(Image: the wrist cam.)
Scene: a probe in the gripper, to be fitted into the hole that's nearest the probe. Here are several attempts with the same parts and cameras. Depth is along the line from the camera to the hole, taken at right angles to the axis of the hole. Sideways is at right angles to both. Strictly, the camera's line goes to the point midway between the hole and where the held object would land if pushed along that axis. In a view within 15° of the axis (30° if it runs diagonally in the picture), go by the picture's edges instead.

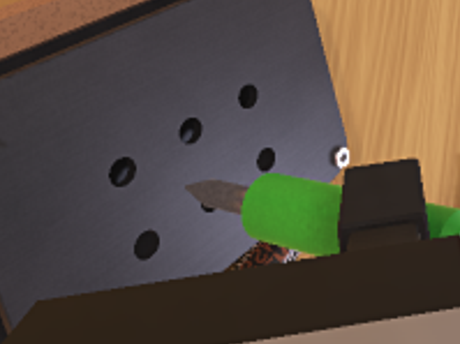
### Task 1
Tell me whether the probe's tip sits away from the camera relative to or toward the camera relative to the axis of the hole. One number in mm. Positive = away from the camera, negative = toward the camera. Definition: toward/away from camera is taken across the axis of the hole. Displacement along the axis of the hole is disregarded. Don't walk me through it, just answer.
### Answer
0.0

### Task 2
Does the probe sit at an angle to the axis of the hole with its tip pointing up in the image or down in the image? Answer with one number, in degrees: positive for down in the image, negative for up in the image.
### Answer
0.0

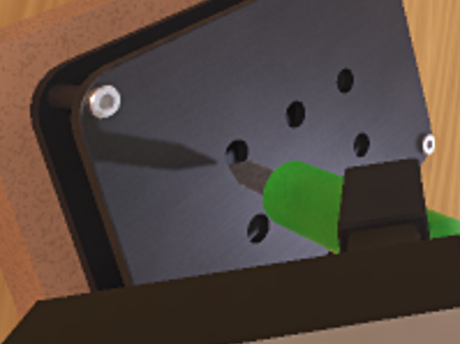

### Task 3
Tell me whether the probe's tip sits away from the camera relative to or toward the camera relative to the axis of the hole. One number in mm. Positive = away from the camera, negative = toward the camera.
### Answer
-2.9

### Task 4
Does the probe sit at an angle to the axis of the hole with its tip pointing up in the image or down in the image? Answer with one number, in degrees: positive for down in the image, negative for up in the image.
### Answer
-6.0

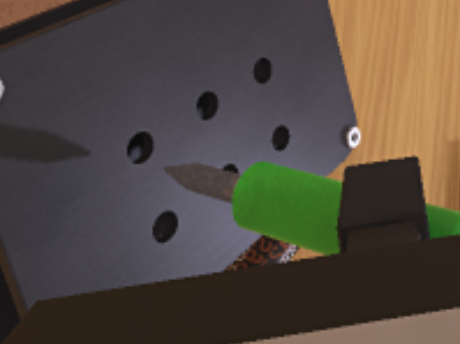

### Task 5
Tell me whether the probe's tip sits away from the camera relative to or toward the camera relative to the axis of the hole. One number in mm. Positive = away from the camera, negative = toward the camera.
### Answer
-0.4

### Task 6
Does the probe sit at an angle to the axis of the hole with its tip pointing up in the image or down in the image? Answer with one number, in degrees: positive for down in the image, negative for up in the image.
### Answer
-5.3

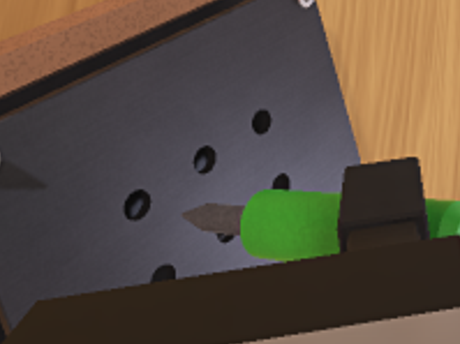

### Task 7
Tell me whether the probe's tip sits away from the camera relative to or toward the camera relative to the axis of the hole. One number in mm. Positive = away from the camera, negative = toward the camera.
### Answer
-1.2

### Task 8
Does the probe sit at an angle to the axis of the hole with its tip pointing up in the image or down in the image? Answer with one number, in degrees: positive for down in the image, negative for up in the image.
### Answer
3.9

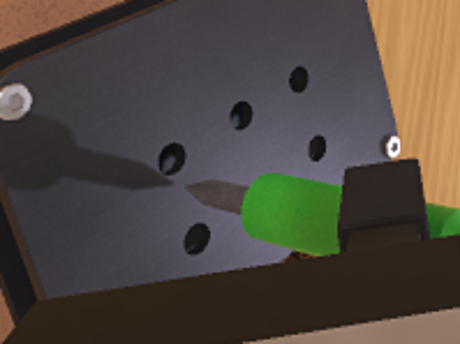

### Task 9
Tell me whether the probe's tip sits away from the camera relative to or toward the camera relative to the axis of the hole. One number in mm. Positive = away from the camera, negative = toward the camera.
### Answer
4.3

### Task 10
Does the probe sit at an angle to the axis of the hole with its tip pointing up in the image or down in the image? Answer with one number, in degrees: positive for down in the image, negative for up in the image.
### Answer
0.0

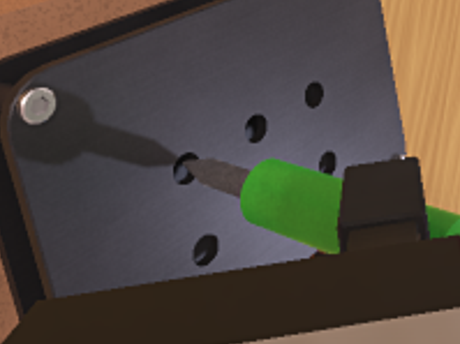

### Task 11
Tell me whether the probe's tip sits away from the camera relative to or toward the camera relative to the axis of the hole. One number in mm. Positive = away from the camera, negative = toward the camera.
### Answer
-1.3

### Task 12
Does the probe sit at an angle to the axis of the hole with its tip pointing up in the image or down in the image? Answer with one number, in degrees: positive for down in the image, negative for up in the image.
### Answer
-2.3

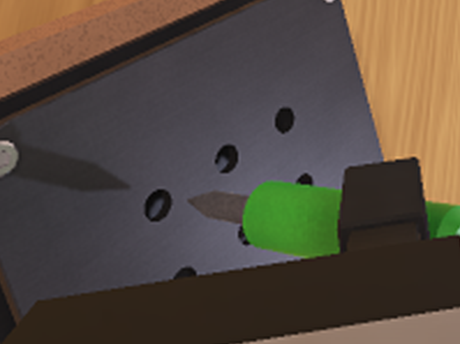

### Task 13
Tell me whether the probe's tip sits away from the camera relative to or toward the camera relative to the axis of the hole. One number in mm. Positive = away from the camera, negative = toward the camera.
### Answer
1.1

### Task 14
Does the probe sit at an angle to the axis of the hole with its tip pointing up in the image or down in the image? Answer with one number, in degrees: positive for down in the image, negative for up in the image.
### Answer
1.3

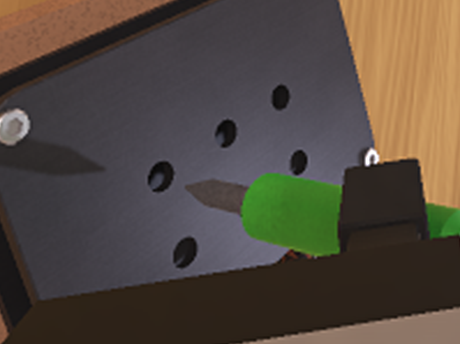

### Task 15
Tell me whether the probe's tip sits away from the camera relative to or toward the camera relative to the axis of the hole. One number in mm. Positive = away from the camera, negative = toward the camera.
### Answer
-1.5

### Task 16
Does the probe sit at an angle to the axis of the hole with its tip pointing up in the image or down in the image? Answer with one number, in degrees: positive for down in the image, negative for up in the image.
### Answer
-1.6
